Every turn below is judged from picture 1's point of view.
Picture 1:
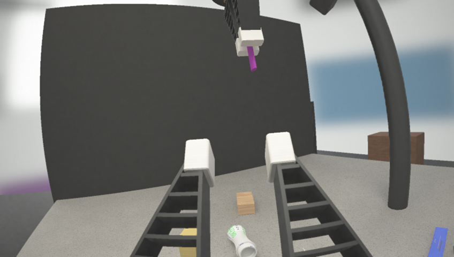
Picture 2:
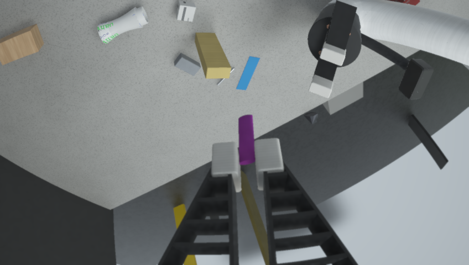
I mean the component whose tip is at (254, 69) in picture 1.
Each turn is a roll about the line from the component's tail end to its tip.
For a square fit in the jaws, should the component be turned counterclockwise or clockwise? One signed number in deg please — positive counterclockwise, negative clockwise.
18

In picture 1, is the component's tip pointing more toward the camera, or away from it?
toward

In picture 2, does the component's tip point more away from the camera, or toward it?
away

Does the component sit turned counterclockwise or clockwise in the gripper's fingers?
clockwise
